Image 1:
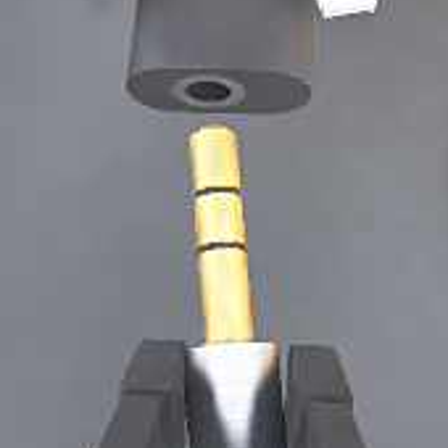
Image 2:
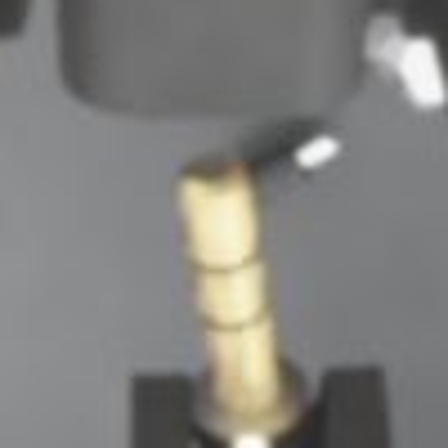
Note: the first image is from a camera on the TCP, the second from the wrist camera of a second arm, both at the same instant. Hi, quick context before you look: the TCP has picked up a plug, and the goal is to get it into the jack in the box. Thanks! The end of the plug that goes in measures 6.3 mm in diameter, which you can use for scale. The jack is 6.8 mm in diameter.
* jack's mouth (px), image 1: (208, 91)
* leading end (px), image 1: (212, 131)
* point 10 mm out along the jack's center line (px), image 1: (204, 155)
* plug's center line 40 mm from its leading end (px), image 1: (236, 428)
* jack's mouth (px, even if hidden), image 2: (195, 69)
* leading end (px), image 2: (210, 169)
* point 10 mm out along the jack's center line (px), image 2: (196, 159)
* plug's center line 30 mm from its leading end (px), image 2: (248, 393)
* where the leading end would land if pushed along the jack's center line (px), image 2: (210, 95)
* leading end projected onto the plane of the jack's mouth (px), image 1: (215, 79)
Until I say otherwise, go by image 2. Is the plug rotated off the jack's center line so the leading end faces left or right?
left
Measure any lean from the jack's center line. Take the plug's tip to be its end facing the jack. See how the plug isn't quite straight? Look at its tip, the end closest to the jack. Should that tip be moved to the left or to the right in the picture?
Right
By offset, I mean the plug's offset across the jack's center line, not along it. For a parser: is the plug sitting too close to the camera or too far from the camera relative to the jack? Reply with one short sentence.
It is too close to the camera.
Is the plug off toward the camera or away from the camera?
toward the camera
